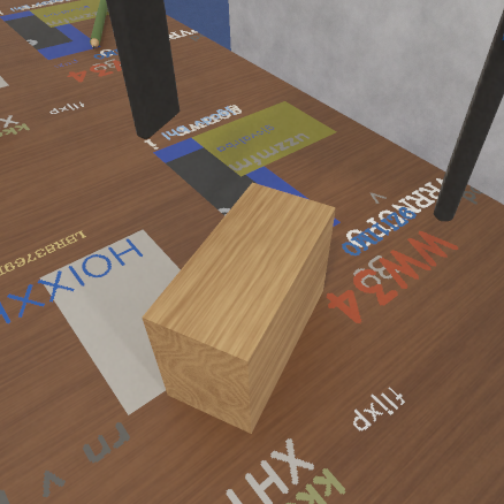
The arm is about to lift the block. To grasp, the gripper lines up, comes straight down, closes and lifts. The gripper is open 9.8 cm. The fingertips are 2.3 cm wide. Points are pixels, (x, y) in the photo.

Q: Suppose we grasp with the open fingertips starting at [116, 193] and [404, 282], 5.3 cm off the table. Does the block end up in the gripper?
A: No
